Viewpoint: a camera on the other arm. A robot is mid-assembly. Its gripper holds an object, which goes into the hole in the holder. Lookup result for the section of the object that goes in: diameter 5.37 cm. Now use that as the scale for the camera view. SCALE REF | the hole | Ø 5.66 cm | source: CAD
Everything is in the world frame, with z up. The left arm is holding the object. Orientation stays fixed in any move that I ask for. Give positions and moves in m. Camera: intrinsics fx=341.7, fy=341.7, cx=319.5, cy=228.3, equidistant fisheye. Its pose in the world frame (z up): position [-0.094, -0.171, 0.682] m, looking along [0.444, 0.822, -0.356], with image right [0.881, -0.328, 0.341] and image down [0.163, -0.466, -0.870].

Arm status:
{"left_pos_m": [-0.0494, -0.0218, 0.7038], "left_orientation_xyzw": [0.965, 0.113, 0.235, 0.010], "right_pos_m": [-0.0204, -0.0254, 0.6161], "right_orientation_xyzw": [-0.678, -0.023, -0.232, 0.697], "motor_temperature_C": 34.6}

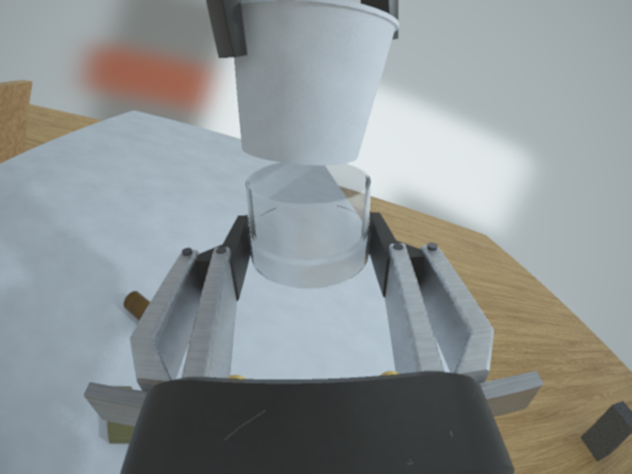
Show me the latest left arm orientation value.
[0.965, 0.113, 0.235, 0.010]
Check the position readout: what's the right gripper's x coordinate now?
-0.0204
